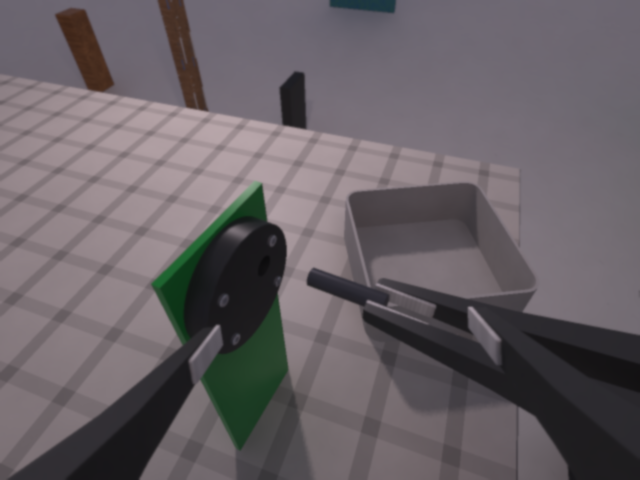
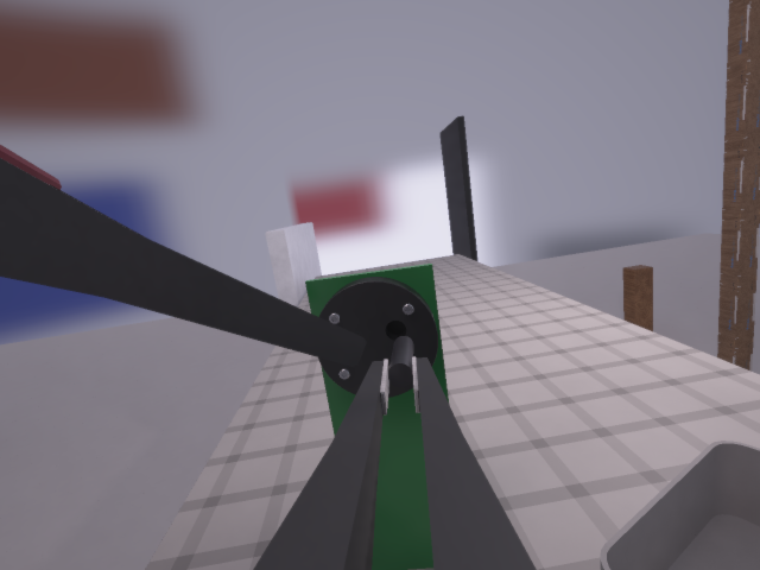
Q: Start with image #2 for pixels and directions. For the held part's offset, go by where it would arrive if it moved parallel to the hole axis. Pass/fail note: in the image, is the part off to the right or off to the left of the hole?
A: Off to the right

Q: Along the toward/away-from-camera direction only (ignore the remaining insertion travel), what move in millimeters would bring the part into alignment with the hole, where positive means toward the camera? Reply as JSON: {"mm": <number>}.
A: {"mm": -1}

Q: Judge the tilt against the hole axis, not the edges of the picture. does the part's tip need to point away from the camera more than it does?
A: no

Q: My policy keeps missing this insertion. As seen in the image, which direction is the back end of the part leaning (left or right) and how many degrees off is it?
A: Left, 2.1 degrees
